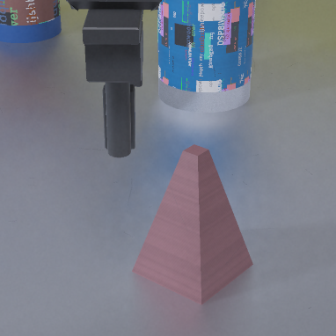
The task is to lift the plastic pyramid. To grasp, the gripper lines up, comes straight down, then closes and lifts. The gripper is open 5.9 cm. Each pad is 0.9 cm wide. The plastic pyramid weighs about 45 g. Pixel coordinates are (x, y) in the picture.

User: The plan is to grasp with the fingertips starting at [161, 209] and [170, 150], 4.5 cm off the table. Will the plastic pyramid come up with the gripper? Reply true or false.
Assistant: false
